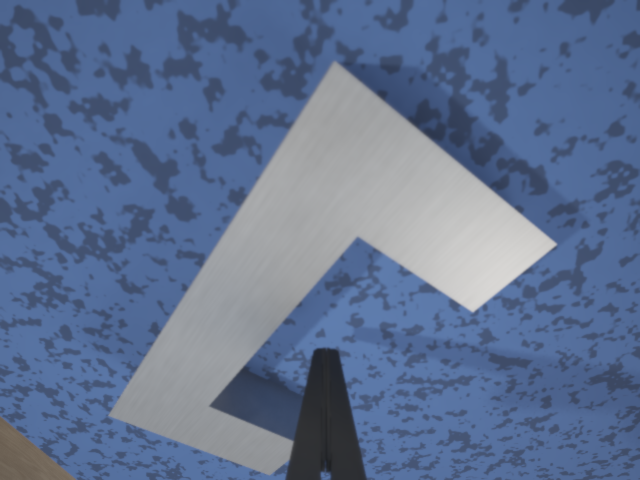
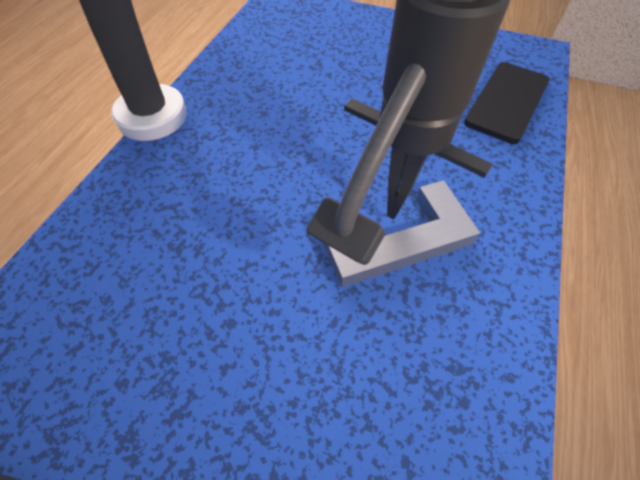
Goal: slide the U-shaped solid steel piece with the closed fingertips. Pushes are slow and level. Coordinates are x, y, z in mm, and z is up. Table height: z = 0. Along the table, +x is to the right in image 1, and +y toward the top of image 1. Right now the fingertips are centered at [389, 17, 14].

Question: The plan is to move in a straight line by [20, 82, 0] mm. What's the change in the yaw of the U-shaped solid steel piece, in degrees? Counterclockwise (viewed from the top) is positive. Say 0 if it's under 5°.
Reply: 11
